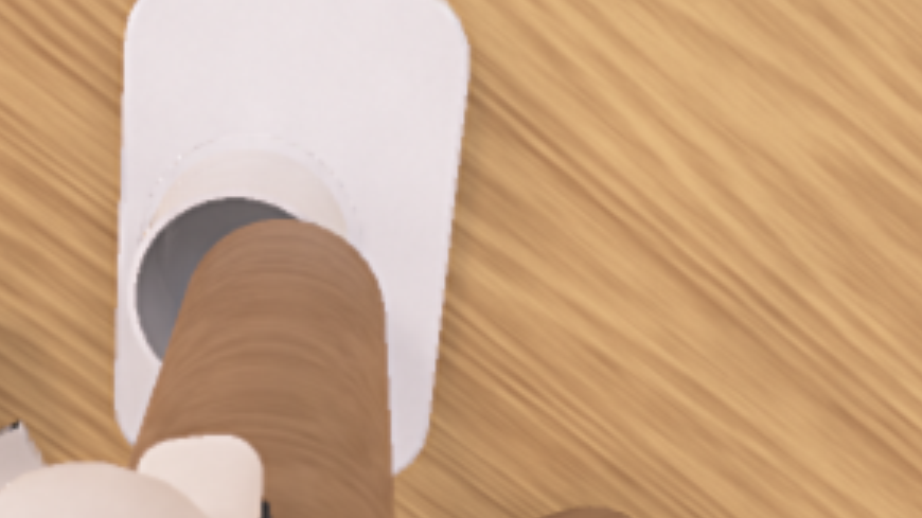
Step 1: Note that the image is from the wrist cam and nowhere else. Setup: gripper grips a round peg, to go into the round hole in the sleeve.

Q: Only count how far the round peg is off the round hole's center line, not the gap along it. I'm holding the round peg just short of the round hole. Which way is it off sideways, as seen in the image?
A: Right.
